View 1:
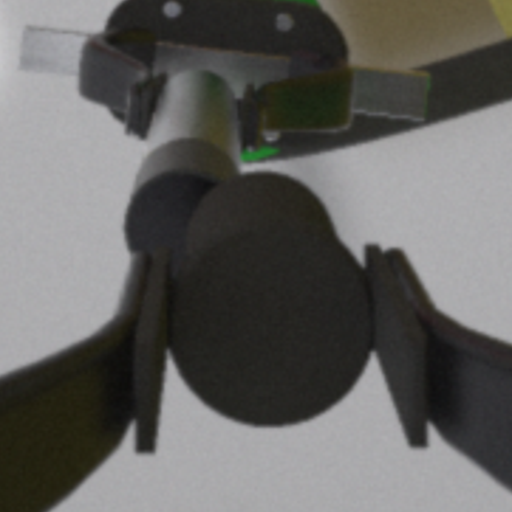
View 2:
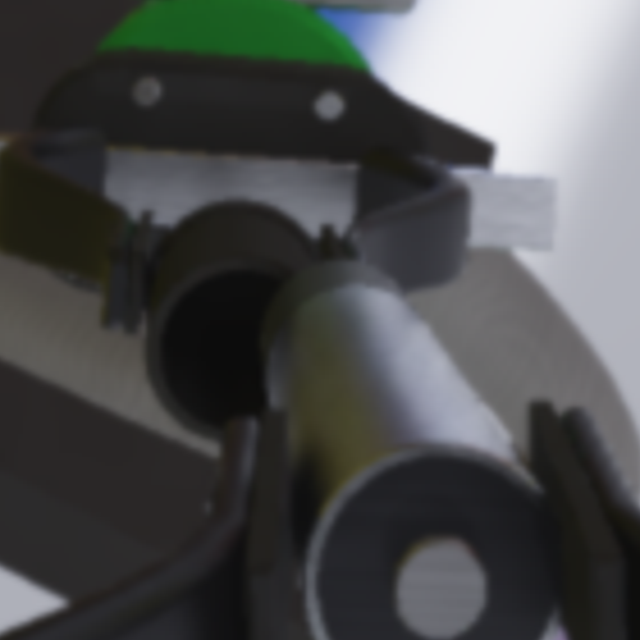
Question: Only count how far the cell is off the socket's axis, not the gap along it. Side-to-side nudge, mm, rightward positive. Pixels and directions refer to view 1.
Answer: 11.4 mm
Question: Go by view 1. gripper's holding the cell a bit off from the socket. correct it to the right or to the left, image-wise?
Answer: to the right
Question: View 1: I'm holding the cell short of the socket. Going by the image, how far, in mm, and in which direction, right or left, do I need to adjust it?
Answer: 11.4 mm, right
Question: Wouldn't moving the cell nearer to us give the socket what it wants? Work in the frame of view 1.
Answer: No
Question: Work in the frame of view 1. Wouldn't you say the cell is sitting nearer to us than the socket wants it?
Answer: Yes
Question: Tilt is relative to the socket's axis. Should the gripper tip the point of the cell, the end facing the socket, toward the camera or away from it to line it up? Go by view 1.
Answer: Toward the camera
